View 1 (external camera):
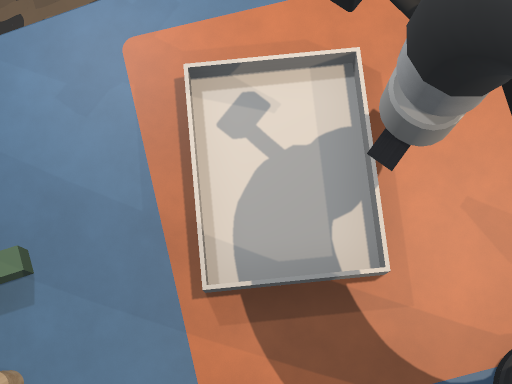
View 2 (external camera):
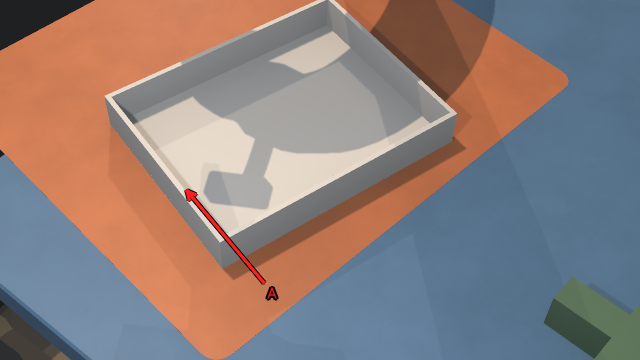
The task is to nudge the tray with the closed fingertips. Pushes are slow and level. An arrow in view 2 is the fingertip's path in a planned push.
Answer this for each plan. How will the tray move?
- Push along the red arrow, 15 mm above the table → It slides, and turns clockwise by about 25° (seen from above).
